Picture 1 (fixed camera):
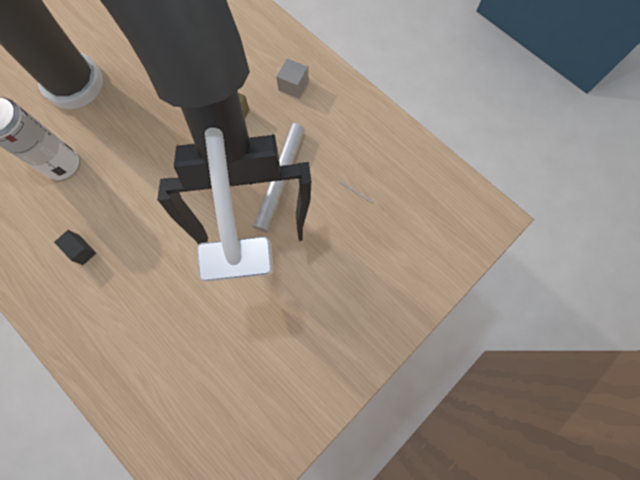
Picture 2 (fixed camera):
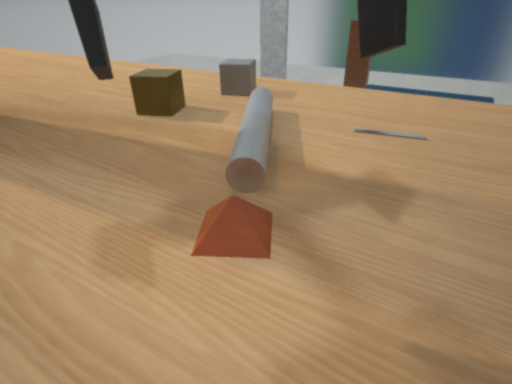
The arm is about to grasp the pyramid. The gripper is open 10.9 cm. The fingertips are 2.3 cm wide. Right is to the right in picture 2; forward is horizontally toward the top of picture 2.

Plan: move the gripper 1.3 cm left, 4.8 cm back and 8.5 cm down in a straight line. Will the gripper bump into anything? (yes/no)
yes
